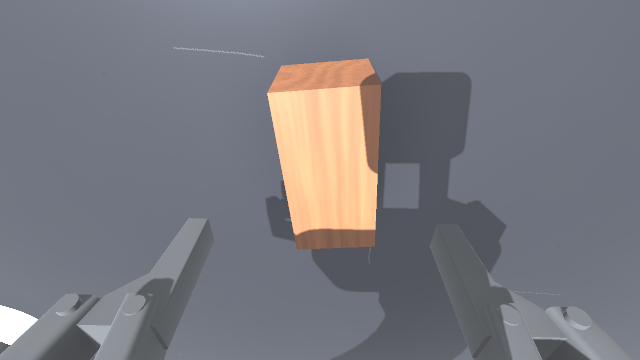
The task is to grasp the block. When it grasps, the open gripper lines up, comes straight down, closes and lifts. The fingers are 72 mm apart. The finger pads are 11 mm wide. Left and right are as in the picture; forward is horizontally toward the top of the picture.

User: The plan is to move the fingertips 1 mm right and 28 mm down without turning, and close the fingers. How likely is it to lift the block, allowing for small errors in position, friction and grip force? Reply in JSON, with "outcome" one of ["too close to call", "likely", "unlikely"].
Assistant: {"outcome": "too close to call"}

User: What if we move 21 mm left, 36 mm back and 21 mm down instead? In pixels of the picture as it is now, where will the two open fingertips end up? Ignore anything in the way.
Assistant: [198, 253] and [355, 257]

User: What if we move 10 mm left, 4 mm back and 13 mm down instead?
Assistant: [198, 212] and [391, 217]
